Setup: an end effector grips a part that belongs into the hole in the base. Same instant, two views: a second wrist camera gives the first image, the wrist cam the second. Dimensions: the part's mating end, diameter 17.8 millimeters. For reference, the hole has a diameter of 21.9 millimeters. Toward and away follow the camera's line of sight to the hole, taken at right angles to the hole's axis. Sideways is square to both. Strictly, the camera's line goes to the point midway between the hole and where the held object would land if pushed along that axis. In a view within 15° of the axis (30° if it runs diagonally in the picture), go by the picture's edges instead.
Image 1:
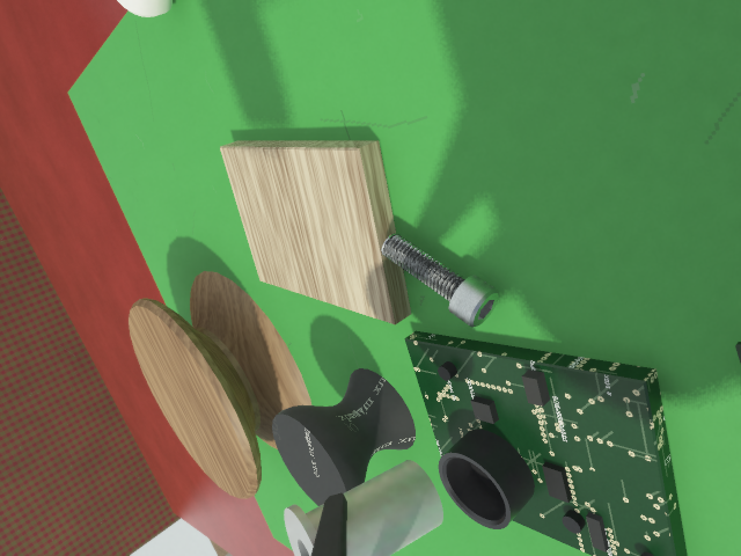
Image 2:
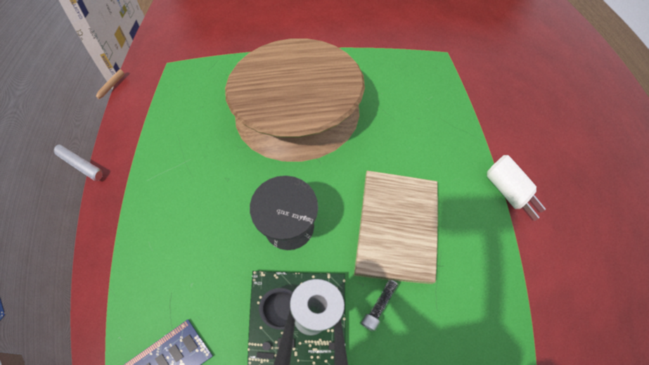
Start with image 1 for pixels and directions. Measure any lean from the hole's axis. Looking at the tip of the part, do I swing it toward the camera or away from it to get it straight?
Away

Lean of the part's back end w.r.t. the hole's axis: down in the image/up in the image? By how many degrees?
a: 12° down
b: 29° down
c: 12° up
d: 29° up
c

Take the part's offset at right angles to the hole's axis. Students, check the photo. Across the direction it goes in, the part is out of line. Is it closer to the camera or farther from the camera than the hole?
Closer

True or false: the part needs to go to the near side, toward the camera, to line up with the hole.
False
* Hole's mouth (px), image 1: (472, 491)
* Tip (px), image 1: (421, 492)
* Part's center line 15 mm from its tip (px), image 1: (373, 520)
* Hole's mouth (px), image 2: (279, 308)
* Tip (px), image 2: (310, 319)
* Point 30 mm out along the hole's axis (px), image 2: (272, 305)
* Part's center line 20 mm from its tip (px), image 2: (314, 311)
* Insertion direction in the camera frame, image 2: [-0.01, 0.46, 0.89]
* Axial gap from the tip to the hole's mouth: 23 mm
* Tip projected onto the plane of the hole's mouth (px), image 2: (311, 320)
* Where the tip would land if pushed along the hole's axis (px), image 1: (474, 442)
